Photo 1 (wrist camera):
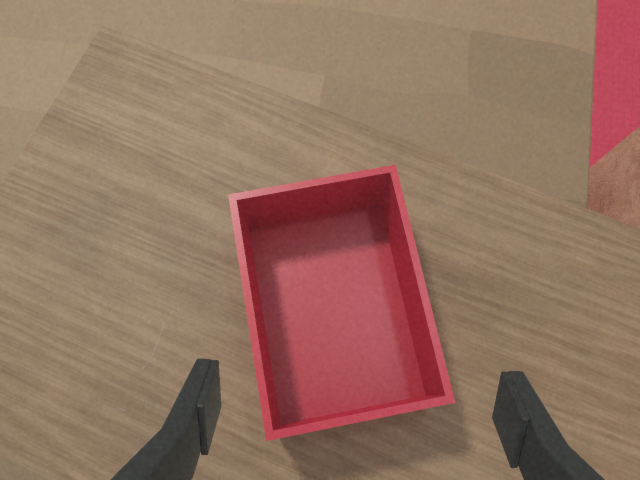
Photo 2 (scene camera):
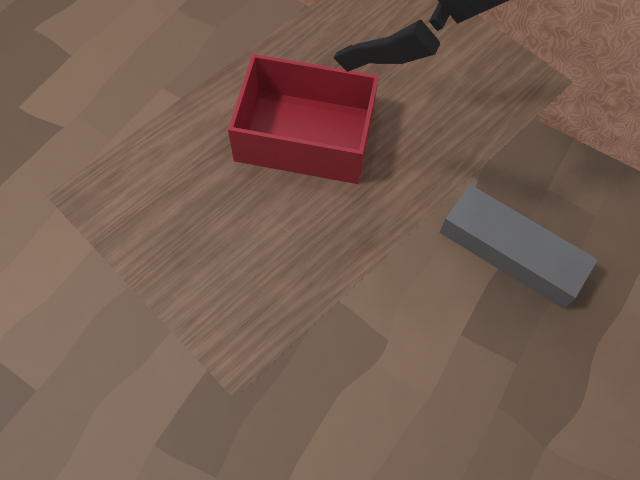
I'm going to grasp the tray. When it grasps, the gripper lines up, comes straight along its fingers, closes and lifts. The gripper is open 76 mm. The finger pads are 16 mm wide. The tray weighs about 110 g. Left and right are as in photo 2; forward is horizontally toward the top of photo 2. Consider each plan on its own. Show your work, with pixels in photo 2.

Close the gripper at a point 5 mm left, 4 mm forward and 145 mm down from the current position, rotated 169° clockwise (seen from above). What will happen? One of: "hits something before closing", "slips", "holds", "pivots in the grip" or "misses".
Open fingertips: (338, 159) and (355, 98)
Their height above the table: 30 mm
Way in: a finger hits the tray at (306, 140).
Answer: hits something before closing

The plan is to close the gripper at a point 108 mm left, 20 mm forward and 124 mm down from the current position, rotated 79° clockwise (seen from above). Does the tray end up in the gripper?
Open fingertips: (203, 92) and (278, 108)
Their height above the table: 51 mm
Way in: clear.
The fingers overlap it by 12 mm from their tips.
Width at the pads: 4 mm
Once gripped, the pads press on it head-on.
Weight: about 110 g
Center of mass: (305, 122)
The pads can hold that.
Answer: Yes

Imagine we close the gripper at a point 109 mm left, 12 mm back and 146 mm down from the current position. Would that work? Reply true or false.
Open fingertips: (222, 170) and (258, 111)
Their height above the table: 29 mm
Way in: clear.
The fingers overlap it by 38 mm from their tips.
Width at the pads: 11 mm
Once gripped, the pads press on it head-on.
Weight: about 110 g
Center of mass: (305, 122)
The pads can hold that.
Answer: true
